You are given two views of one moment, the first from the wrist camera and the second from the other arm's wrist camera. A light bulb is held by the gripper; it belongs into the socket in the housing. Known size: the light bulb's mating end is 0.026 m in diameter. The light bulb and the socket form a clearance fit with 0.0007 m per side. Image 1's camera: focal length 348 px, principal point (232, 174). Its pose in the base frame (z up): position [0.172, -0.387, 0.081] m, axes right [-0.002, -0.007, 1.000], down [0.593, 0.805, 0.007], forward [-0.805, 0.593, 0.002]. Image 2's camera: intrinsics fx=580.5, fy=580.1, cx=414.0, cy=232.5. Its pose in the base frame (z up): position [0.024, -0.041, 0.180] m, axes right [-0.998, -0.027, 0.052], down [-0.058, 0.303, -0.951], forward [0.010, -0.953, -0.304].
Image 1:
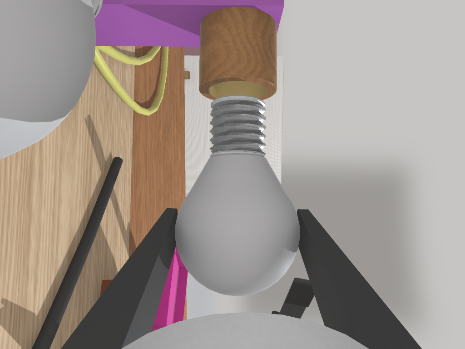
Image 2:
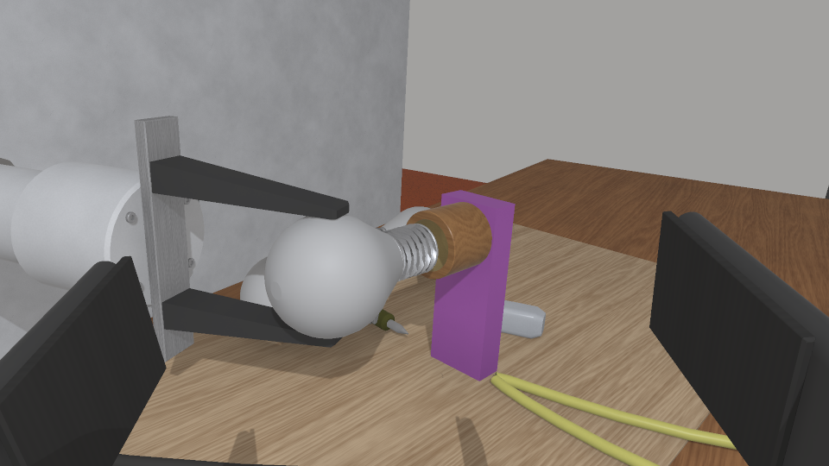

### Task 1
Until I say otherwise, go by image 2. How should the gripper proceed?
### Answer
It's lined up and straight, so push it straight in.
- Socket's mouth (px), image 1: (237, 91)
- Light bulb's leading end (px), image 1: (238, 103)
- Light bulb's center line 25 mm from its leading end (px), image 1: (237, 156)
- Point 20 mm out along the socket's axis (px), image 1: (237, 134)
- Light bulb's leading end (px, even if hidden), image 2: (420, 247)
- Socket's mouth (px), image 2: (427, 245)
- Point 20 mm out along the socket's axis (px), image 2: (400, 253)
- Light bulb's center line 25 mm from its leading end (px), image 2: (384, 258)
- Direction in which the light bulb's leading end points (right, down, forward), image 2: [0.69, -0.19, 0.70]
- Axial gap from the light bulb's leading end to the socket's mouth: 5.5 mm
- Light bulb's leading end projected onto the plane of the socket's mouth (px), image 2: (427, 245)
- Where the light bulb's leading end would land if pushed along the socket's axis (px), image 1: (238, 91)
